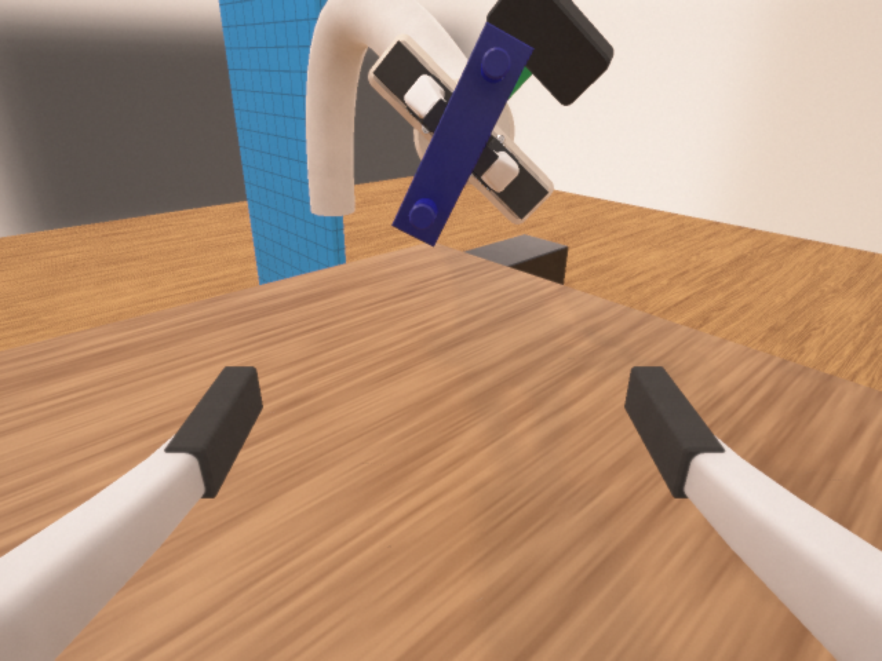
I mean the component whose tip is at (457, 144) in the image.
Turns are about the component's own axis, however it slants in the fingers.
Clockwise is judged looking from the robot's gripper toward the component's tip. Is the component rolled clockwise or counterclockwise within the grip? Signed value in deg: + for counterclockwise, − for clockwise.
-16

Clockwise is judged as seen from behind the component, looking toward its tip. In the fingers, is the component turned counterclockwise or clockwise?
Clockwise

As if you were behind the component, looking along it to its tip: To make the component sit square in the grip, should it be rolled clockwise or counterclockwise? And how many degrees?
Counterclockwise, 16°
